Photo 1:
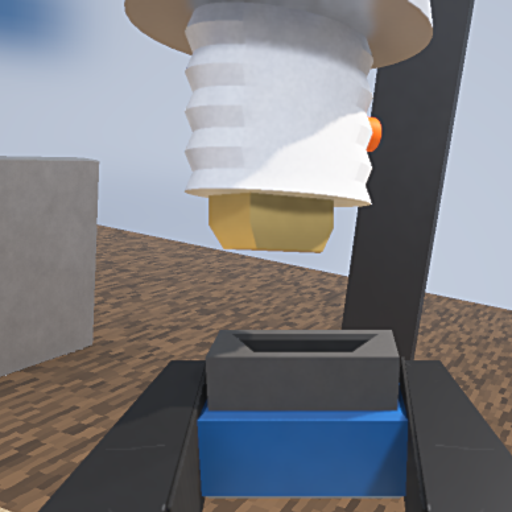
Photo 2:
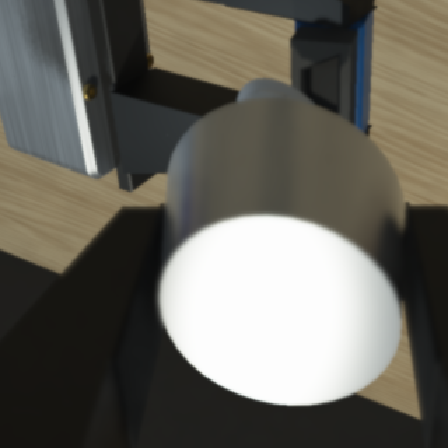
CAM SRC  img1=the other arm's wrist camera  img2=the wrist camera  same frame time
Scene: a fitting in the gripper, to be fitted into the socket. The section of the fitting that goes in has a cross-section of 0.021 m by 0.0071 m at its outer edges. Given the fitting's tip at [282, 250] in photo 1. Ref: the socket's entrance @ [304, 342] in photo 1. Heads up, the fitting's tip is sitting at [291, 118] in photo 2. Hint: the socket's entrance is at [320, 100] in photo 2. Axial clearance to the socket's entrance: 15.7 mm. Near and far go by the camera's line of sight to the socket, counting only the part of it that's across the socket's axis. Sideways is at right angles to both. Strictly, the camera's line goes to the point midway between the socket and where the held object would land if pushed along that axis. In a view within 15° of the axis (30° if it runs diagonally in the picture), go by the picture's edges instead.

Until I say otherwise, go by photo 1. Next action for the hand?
Swing the fitting's rear end 13° nearer to the camera, pivoting on its tip. Twist it 32° clockwise, as seen from its rear end. Shift the fitting 3.2 mm to the right and 2.7 mm further from the camera. Then guide it straight in.
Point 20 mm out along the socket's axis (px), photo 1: [302, 219]
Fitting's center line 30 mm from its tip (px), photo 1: [284, 50]
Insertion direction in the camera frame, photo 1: [0.00, 0.96, 0.28]
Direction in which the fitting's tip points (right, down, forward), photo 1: [-0.02, 1.00, 0.05]
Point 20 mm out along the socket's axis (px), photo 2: [299, 142]
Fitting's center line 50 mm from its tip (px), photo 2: [284, 274]
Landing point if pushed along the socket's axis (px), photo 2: [308, 87]
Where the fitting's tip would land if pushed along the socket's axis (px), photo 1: [284, 348]

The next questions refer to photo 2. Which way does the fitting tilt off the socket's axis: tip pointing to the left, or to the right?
Left

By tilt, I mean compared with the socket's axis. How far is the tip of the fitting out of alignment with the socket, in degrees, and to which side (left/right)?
12 degrees, left
